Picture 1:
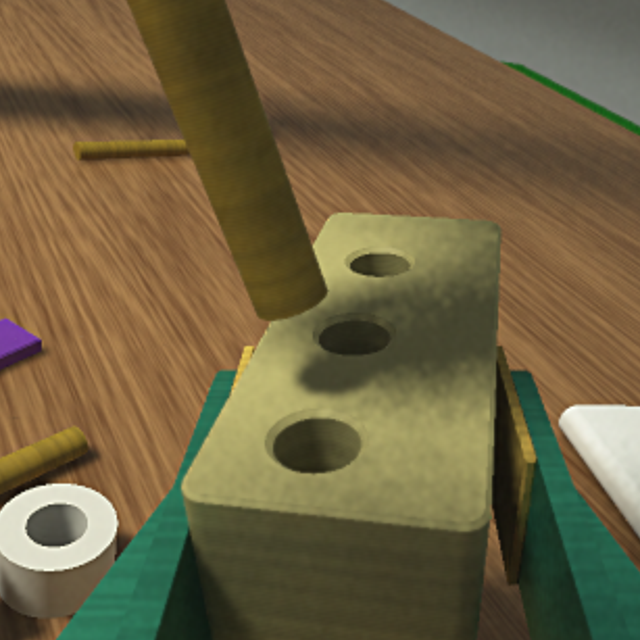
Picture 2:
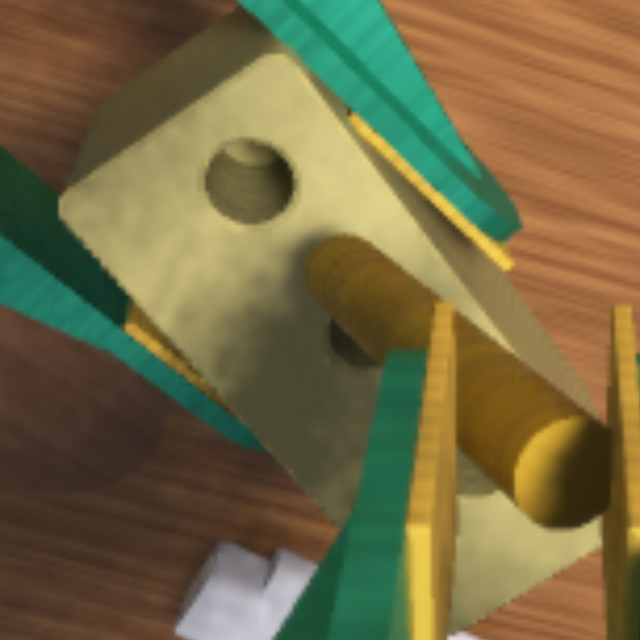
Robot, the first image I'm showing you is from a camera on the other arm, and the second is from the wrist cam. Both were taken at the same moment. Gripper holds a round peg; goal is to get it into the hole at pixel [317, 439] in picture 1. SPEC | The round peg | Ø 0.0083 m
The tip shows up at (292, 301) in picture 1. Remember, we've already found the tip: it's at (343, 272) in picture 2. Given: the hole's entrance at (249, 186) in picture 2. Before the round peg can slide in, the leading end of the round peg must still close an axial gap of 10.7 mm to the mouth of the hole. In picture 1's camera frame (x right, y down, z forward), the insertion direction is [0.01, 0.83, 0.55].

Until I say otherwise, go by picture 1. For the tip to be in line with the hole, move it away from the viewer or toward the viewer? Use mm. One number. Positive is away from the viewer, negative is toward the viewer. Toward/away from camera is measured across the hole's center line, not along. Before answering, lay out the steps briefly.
Picture 1: tip at (292, 301), hole at (317, 439)
Picture 2: tip at (343, 272), hole at (249, 186)
Let g be the gap along the axis, d the offset away from picture 1's camera, and s the offset to the right in picture 1
s ≈ -1.6 mm
In picture 1 it looks 15.3 mm out along the axis: 0.78 g + 0.63 d + 0.01 s = 15.3
In picture 2 it looks 10.3 mm across the axis (right is positive): 0.85 d - 0.53 s = 10.3
Solving: g = 10.7 mm, d = 11.1 mm
Answer: -11.1
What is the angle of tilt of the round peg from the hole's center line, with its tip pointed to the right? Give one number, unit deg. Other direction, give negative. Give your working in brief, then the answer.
Tip at (292, 301)
20 mm back along its center line: (223, 122)
If it were straight, that would be at (277, 116)
The difference has a component of 56.0 px to the left
At about 10.46 px/mm, that's 56.0 / 10.46 = 5.4 mm
Its rear end leans asin(5.4 / 20) = 16° that way, so its tip points to the right
Answer: +16
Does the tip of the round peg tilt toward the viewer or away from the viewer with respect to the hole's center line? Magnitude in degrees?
Toward, 5 deg
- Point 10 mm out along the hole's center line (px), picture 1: (312, 359)
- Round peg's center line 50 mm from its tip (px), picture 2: (522, 431)
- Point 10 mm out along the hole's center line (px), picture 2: (246, 219)
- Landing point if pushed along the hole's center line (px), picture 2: (341, 234)
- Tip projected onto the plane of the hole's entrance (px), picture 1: (298, 381)
